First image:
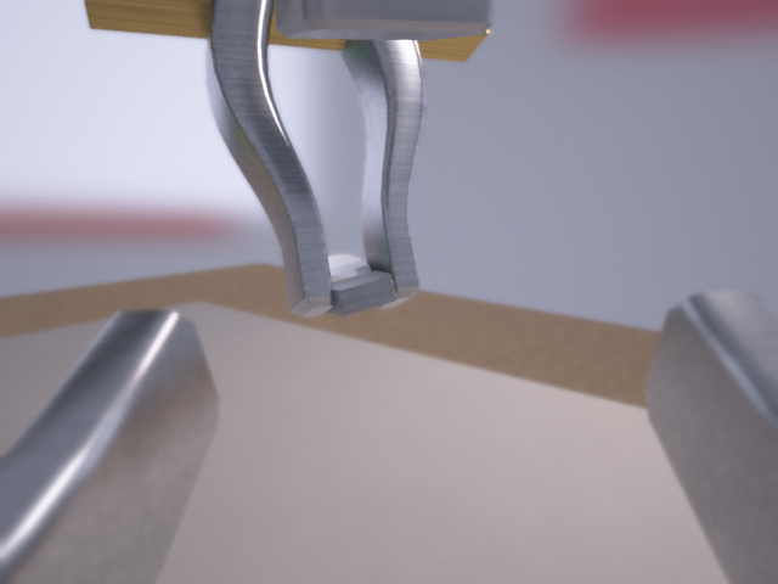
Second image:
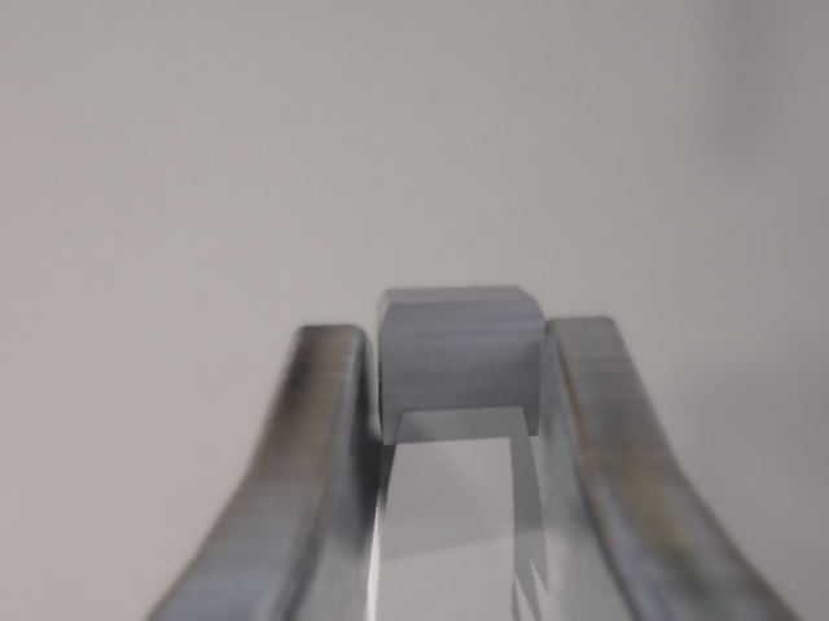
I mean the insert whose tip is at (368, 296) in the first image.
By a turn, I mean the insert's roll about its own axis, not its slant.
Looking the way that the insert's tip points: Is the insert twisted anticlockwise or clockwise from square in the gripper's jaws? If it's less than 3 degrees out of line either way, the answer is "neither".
Clockwise
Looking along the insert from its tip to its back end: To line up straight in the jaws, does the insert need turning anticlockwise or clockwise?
Clockwise
